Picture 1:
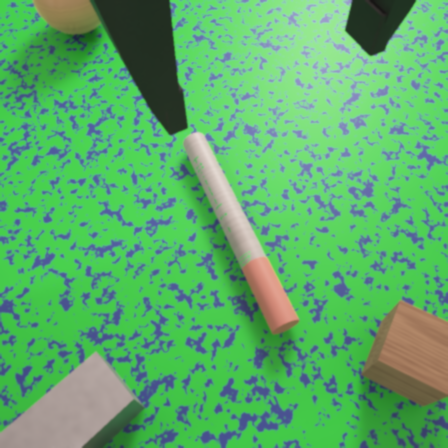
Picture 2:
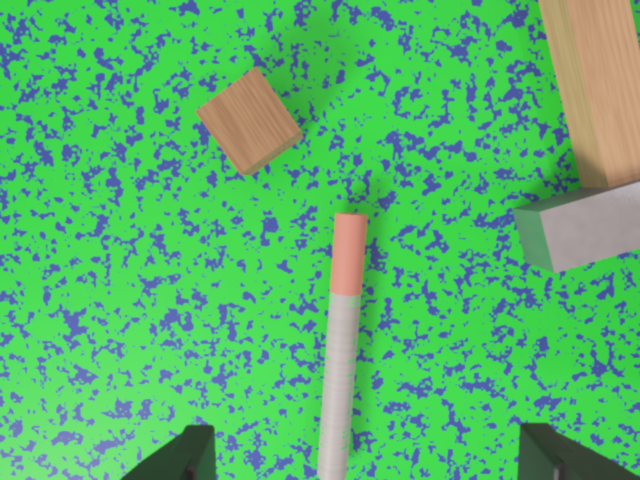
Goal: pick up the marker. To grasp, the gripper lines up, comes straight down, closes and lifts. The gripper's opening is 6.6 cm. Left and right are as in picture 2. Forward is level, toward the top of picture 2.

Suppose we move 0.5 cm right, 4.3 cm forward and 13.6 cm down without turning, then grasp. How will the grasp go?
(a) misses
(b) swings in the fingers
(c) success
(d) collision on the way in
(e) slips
c

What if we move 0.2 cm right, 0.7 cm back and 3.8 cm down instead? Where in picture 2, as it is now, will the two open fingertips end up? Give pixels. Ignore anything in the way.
(252, 403) and (470, 402)

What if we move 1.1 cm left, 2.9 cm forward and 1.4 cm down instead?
(180, 311) and (452, 309)
